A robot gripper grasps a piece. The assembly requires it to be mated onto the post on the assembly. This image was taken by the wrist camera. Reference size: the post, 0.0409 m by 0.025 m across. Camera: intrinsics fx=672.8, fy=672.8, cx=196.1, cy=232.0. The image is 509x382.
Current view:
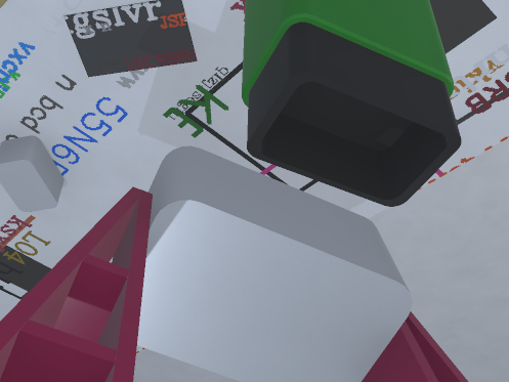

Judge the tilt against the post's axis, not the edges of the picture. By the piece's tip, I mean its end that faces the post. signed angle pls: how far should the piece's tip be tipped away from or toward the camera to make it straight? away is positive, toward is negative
-20°
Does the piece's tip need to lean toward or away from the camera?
It needs to lean toward the camera.
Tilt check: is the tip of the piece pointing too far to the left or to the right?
left
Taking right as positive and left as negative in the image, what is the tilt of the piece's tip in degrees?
-7°
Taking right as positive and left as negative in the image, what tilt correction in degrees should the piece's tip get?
7°
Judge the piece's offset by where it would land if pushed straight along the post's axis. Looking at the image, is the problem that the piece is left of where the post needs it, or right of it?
It's left of it.
